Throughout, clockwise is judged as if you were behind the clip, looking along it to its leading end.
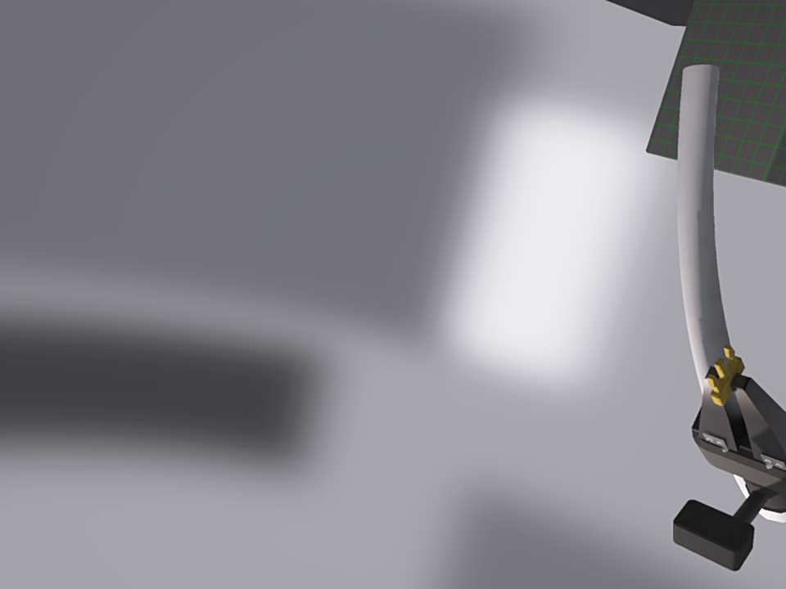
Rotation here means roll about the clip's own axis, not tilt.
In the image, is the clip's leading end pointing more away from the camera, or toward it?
Toward
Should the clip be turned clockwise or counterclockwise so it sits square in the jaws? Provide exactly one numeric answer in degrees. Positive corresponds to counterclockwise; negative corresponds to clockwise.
-5
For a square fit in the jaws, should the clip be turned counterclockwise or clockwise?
Clockwise
